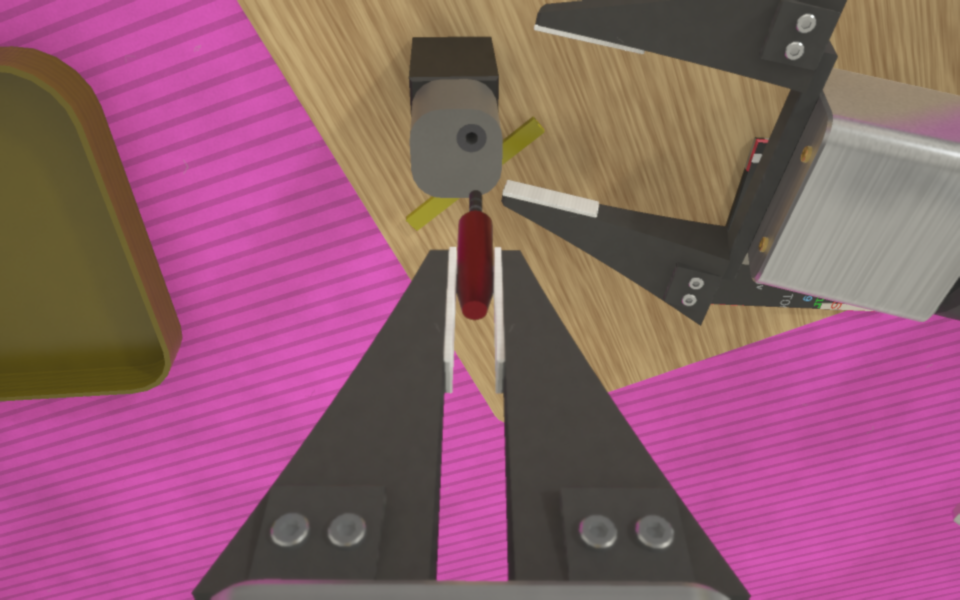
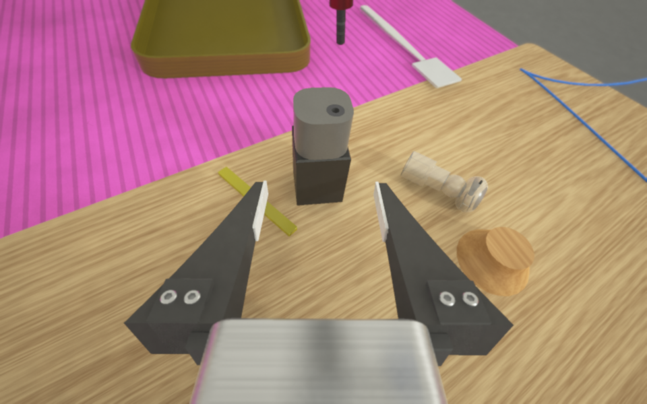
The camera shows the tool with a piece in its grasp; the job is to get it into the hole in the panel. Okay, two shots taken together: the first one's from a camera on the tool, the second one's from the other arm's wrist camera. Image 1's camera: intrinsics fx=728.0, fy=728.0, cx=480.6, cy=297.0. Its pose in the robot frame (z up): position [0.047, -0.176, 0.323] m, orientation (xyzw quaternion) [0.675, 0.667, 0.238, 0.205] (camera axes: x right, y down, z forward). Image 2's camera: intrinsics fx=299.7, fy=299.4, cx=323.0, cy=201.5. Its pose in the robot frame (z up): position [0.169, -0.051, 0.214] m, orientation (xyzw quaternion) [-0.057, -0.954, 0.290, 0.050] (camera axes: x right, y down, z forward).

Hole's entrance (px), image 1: (471, 138)
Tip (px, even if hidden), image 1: (475, 194)
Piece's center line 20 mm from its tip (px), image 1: (475, 239)
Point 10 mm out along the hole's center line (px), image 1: (472, 152)
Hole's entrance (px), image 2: (335, 110)
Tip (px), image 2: (340, 43)
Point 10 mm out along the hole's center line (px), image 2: (337, 93)
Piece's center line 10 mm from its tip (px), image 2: (341, 16)
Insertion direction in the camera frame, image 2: [-0.06, 0.56, 0.83]
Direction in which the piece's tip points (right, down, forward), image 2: [0.03, 0.59, 0.81]
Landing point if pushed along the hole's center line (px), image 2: (333, 110)
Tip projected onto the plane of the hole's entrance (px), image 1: (471, 141)
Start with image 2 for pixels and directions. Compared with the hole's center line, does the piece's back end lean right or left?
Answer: Left
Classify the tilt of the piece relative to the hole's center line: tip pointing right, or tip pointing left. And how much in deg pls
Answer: 5° right
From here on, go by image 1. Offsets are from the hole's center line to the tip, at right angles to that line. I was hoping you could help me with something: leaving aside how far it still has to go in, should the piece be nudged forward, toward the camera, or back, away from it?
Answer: forward
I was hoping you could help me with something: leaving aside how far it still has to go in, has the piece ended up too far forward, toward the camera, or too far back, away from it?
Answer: back
